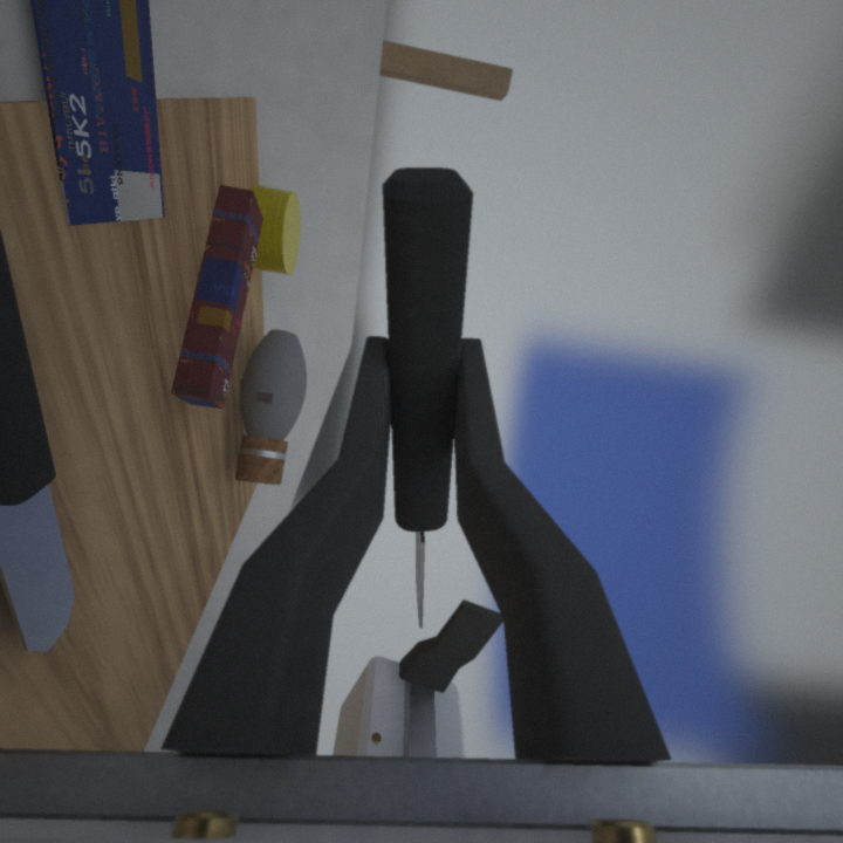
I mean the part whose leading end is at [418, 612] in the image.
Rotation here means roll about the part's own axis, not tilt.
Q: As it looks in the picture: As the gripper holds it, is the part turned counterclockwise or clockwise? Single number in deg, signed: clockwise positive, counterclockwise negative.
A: -5.2

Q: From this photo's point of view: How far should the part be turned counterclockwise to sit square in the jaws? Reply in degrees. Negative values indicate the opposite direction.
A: -5.2

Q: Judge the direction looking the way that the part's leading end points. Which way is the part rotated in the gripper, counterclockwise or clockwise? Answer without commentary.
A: Counterclockwise

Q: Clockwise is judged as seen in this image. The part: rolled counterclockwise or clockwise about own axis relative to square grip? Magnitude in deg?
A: 5.2 degrees counterclockwise
